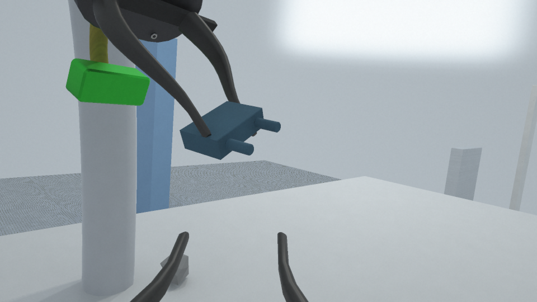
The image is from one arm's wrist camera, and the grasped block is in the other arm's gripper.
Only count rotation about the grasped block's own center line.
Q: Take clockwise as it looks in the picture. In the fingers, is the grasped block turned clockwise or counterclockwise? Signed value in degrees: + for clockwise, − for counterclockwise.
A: -27
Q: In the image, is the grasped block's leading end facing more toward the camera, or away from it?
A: Toward
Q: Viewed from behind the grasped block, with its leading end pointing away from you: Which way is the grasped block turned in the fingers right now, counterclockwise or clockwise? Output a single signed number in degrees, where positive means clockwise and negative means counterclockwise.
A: +27
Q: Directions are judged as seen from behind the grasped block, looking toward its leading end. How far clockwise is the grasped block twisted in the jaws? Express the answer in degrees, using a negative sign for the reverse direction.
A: +27
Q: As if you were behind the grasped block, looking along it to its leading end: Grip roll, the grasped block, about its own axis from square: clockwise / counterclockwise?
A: Clockwise
